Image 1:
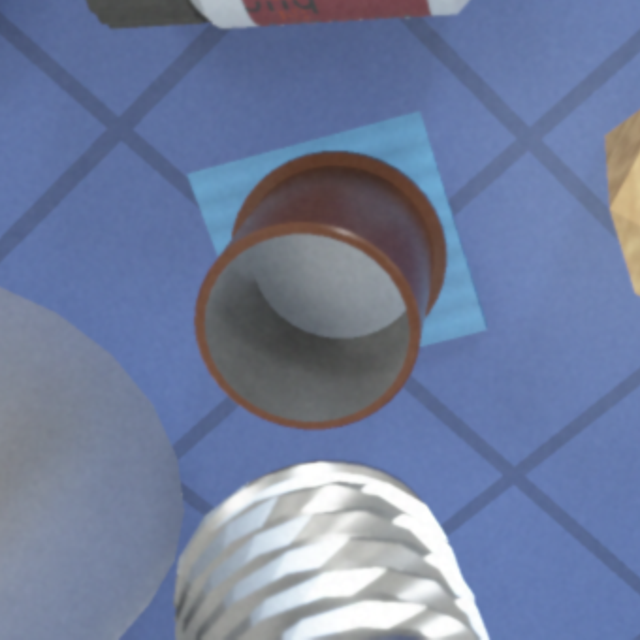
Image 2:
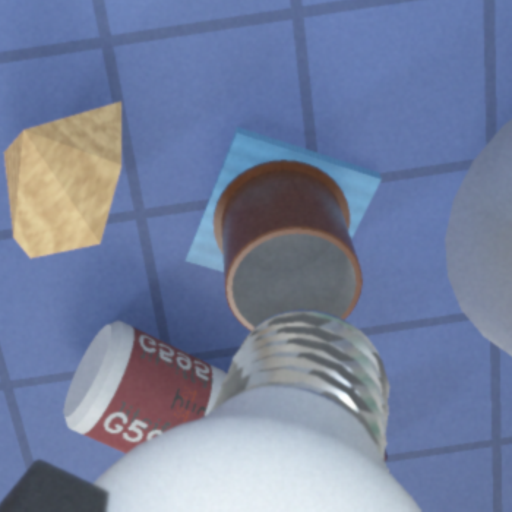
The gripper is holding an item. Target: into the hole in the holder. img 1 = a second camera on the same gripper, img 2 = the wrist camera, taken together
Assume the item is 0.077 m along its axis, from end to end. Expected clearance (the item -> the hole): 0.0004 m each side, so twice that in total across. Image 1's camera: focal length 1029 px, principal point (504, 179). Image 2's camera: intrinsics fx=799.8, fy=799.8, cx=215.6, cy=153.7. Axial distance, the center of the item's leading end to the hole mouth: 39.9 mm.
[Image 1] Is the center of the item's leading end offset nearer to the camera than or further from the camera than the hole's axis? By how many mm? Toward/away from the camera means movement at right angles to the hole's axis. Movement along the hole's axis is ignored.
3.7 mm further

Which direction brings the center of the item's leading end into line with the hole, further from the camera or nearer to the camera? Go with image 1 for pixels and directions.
Nearer

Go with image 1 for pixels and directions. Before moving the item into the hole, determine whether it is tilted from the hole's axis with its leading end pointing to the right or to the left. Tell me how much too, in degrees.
17° left

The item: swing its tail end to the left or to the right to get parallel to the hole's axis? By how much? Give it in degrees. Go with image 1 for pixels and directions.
17° left

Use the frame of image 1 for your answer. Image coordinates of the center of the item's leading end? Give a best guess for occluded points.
(311, 571)

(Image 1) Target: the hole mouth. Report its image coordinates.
(307, 330)

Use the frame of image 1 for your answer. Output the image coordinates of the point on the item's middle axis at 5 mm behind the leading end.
(319, 605)

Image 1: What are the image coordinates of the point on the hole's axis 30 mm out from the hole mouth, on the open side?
(254, 454)

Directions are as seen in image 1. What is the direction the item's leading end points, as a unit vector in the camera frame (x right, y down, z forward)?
[-0.31, -0.28, 0.91]

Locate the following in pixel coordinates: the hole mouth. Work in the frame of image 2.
(294, 287)

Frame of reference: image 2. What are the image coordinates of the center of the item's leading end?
(310, 377)

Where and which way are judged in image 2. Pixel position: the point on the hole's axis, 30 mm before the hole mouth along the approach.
(312, 382)

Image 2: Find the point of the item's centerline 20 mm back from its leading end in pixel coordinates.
(293, 447)

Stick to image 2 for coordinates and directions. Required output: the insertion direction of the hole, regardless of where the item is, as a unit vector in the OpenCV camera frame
[-0.02, -0.43, 0.90]

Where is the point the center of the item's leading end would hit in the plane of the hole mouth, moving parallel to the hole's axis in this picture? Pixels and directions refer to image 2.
(285, 248)

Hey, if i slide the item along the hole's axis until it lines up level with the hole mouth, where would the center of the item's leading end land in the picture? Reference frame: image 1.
(365, 376)

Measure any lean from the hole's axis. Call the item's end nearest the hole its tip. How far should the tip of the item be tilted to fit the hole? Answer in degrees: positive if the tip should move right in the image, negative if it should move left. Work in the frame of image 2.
-12°
